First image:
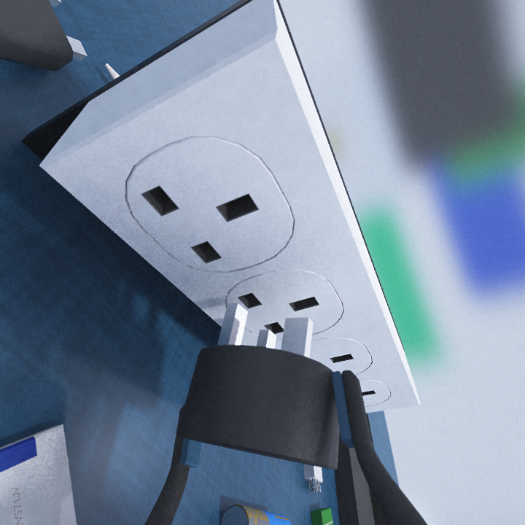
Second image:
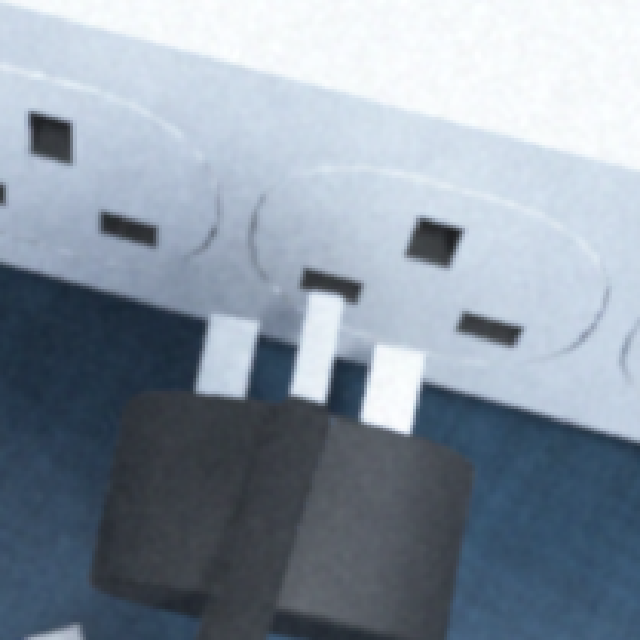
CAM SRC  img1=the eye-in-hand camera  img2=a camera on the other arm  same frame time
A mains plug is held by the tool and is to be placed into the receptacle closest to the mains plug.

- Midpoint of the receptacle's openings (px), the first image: [285, 309]
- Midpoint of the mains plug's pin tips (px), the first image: [278, 319]
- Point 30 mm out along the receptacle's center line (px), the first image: [290, 388]
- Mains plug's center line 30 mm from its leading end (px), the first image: [262, 416]
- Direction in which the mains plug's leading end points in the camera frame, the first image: [0.18, -0.85, 0.50]
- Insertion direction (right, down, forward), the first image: [-0.01, -0.75, 0.66]
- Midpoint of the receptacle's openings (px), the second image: [422, 272]
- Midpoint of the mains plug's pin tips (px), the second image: [321, 315]
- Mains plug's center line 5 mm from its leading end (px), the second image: [314, 353]
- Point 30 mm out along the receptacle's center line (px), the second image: [369, 476]
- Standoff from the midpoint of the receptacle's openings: 11 mm
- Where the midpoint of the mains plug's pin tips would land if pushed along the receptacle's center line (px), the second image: [342, 244]
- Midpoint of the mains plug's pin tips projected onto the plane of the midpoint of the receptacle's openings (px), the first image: [277, 292]
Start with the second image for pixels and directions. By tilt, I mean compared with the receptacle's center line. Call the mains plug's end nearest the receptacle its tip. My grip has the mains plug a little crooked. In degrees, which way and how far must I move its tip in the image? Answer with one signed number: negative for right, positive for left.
-5°
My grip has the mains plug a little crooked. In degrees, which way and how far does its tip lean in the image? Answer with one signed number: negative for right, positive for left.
5°
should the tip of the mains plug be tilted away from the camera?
yes
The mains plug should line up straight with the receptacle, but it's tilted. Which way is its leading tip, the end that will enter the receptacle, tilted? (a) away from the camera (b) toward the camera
b
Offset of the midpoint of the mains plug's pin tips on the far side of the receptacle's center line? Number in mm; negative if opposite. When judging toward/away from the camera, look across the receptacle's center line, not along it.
-2
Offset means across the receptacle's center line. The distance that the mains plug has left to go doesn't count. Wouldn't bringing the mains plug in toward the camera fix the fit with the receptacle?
No
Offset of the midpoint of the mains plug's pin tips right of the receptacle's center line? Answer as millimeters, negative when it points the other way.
-11
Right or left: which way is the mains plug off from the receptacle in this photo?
It's off to the left.
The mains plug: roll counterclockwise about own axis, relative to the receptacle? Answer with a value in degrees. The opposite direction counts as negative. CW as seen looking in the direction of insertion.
1
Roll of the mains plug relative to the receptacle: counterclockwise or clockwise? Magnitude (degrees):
Counterclockwise, 1°
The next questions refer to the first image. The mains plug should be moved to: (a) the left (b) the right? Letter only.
b
